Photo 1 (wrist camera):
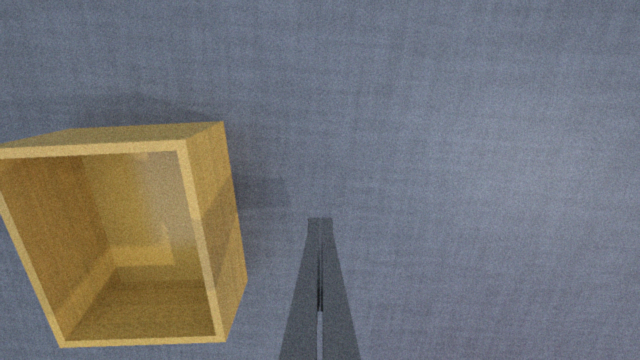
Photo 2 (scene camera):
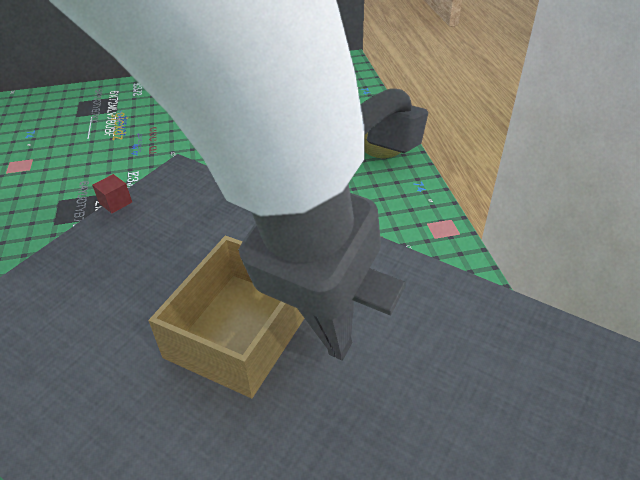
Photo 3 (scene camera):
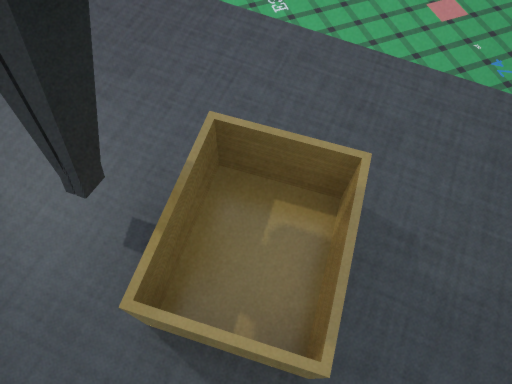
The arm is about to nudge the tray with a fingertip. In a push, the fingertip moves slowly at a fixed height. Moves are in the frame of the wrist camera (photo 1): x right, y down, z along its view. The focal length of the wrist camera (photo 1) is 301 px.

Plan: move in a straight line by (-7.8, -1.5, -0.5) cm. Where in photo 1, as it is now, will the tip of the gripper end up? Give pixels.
(152, 198)

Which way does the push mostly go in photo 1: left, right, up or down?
left

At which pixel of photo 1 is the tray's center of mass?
(149, 226)

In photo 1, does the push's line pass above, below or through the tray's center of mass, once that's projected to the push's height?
Above it

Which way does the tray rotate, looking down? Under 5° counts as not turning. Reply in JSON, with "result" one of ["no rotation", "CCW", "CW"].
{"result": "CCW"}
